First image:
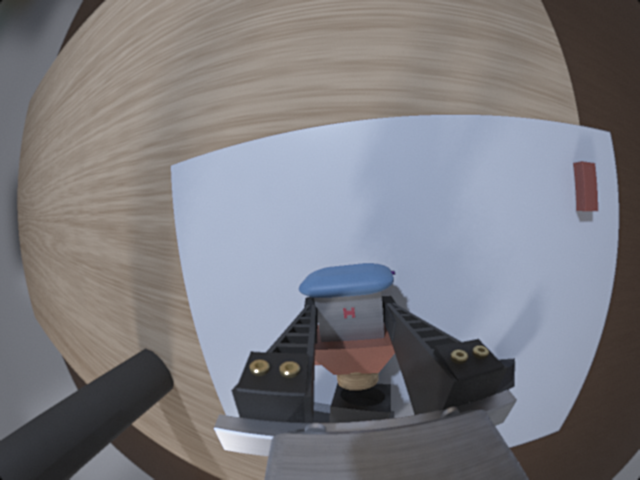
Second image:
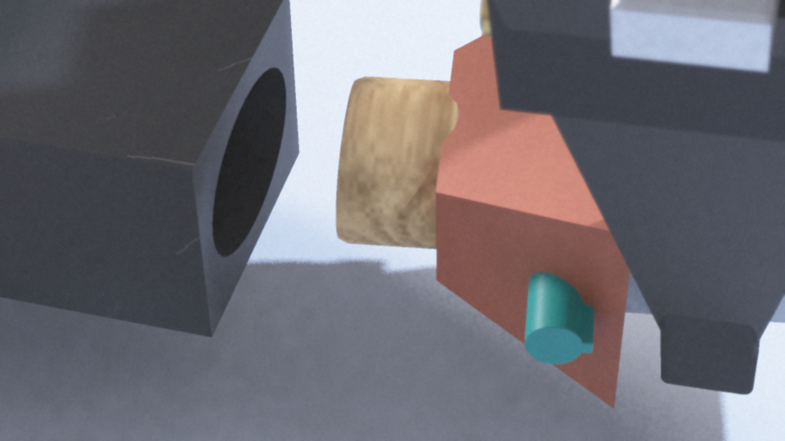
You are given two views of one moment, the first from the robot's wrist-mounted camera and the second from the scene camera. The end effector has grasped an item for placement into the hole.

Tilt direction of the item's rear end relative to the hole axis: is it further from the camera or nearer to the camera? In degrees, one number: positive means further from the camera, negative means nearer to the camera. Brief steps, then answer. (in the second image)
If it were straight, the item would be seen about 77° from end-on
It's seen about 83° from end-on
Its rear end leans 83 - 77 = 6° further from the camera, so its leading end points nearer to the camera
Final answer: +6
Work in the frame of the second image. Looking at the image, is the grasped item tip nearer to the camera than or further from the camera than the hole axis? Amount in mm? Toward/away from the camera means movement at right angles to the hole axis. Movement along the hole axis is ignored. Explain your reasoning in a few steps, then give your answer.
The second image: leading end at (347, 157), hole at (251, 160)
The first image: leading end at (358, 381), hole at (362, 395)
Let g be the gap along the axis, d the offset away from the second image's camera, and s the offset downward in the second image
s ≈ -2.3 mm
In the second image it looks 11.5 mm out along the axis: 0.96 g + 0.28 d = 11.5
In the first image it looks -3.9 mm across the axis (right is positive): -0.74 d + 0.67 s = -3.9
Solving: g = 11.0 mm, d = 3.2 mm
Final answer: Further, 3.2 mm
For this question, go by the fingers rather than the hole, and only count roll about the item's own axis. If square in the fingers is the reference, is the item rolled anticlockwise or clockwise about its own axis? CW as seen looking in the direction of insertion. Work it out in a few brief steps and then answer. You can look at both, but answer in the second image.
Across its leading end, its midline runs from (345, 112) to (350, 201)
Square in the fingers, that would run from (344, 120) to (351, 192)
So it's rolled about 11° clockwise
Final answer: Clockwise
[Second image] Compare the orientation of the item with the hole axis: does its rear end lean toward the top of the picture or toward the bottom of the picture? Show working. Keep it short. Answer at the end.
Leading end at (347, 157)
20 mm back along its center line: (511, 167)
If it were straight, that would be at (508, 184)
The difference has a component of 17.5 px toward the top of the picture
At about 8.3 px/mm, that's 17.5 / 8.3 = 2.1 mm
Its rear end leans asin(2.1 / 20) = 6° that way, so its leading end points toward the bottom of the picture
Final answer: Up
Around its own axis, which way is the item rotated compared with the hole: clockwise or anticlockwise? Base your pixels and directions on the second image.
Anticlockwise
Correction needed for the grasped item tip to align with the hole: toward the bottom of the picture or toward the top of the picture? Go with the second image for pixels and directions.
Down
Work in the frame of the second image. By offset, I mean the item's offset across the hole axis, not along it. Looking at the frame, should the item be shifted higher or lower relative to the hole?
Lower
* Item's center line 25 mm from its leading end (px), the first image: (354, 347)
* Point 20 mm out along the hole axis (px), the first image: (365, 371)
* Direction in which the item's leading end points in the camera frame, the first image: [0.14, 0.98, 0.11]
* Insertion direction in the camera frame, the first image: [-0.01, 0.99, 0.14]
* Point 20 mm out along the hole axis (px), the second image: (410, 187)
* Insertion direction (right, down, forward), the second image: [-0.97, -0.17, 0.20]
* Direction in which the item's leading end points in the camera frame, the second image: [-0.99, -0.06, 0.09]
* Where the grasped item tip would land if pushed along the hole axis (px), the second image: (261, 143)
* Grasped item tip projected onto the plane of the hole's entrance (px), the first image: (356, 394)
